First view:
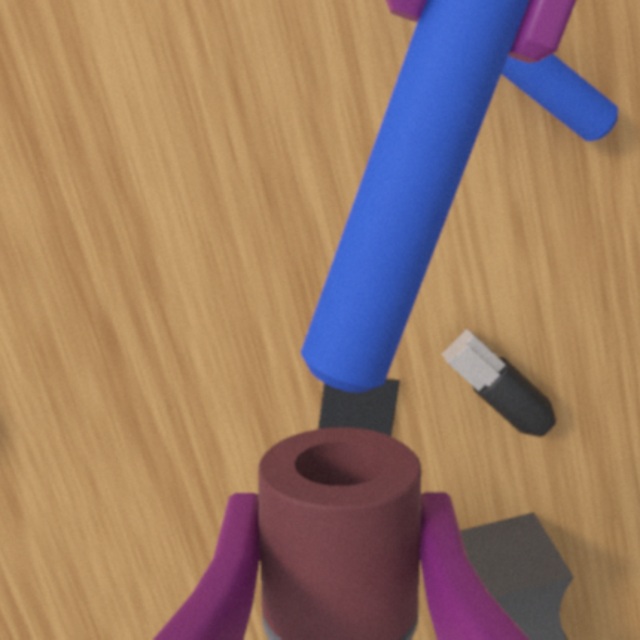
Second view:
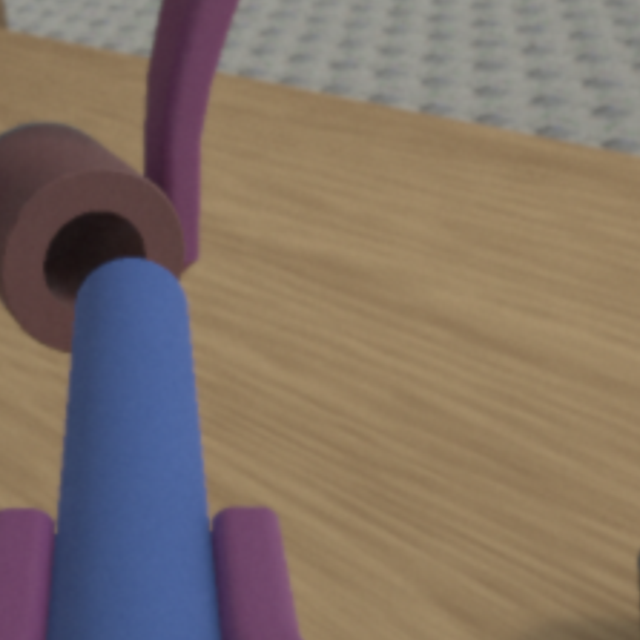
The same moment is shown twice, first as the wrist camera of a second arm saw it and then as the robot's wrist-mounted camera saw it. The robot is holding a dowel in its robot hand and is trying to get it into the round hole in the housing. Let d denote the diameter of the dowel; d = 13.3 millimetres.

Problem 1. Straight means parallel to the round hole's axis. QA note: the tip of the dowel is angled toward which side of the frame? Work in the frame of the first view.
Left
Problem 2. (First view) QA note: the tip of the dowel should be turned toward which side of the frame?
Right
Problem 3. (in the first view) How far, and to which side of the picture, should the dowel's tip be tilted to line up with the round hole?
19° to the right
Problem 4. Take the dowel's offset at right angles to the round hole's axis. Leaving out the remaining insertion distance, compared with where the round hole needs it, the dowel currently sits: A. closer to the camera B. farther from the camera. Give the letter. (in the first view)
B
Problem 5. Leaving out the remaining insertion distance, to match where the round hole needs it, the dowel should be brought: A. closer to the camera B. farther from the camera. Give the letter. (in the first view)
A
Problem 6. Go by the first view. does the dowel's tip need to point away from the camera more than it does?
yes
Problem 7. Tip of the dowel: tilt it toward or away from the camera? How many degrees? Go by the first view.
Away, 2°
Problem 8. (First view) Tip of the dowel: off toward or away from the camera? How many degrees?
Toward, 2°
